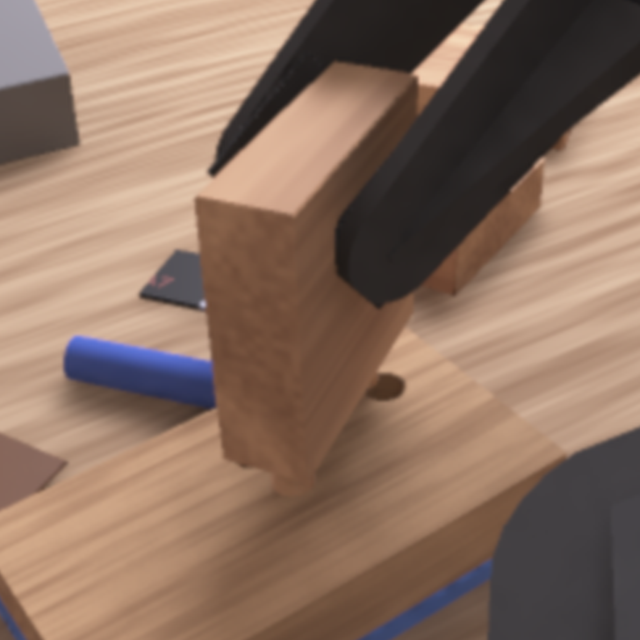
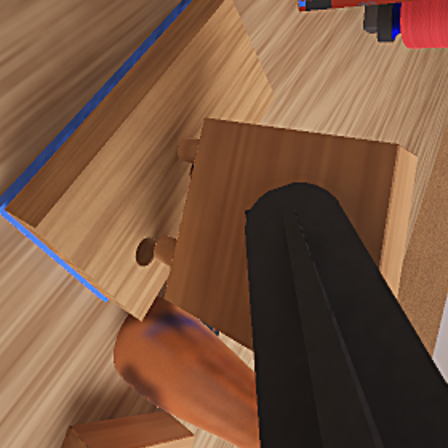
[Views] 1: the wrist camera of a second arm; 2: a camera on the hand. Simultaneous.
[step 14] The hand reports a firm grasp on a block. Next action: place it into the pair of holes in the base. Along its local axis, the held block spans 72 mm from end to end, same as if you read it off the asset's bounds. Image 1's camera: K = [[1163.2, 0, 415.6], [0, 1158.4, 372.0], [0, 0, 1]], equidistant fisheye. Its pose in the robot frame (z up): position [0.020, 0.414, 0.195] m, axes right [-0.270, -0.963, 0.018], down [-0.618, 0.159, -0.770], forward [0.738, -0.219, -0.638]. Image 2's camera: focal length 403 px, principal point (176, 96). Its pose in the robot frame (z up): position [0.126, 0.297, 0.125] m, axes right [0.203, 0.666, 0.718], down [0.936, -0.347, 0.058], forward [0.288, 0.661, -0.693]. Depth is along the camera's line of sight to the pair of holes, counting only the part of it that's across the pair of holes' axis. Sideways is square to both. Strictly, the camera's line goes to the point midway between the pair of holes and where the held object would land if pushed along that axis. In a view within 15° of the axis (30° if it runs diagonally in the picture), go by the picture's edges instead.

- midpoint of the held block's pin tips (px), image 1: (326, 429)
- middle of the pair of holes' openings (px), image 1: (319, 418)
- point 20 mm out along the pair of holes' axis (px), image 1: (316, 346)
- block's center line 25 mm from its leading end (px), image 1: (323, 337)
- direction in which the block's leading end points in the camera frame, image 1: [-0.02, 0.78, 0.63]
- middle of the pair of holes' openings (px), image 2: (174, 208)
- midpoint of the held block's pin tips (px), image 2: (173, 197)
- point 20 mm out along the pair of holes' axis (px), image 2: (217, 224)
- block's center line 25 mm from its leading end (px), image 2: (229, 216)
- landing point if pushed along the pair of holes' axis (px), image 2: (170, 196)
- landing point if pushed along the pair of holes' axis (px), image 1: (327, 434)
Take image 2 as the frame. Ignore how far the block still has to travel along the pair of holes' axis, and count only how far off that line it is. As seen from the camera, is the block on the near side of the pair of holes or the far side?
near
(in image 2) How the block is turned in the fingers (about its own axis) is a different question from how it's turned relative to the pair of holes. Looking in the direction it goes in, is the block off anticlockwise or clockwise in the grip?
anticlockwise
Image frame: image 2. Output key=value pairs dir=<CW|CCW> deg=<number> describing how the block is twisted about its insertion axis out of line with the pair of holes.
dir=CCW deg=31
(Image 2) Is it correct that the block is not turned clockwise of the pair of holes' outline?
Yes
